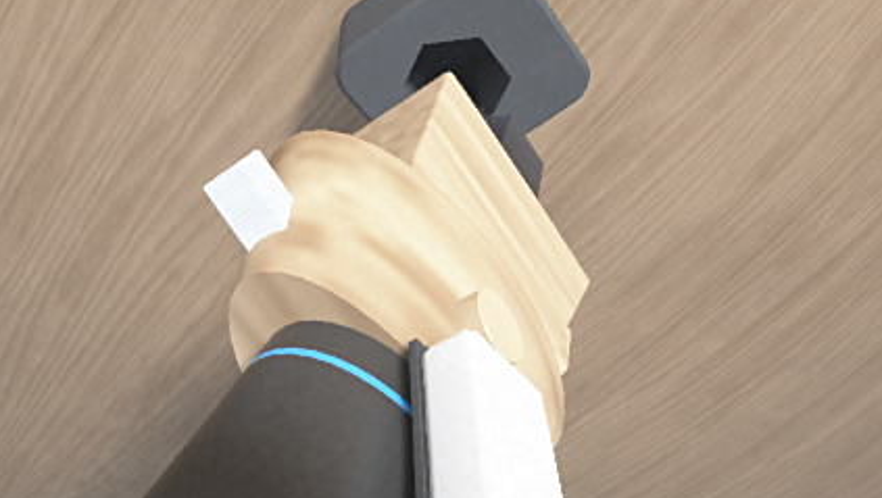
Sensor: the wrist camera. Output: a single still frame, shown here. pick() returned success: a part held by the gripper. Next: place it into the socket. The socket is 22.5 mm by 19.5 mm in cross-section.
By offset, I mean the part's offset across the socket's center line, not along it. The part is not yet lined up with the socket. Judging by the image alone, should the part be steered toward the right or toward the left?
Toward the left
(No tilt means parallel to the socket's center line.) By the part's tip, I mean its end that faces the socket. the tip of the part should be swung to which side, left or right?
left
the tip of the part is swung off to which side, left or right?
right
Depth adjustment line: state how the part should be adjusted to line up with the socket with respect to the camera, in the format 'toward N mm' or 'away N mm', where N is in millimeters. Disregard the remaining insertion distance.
toward 1.4 mm
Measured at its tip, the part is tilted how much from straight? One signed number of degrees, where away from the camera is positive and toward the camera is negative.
+17°
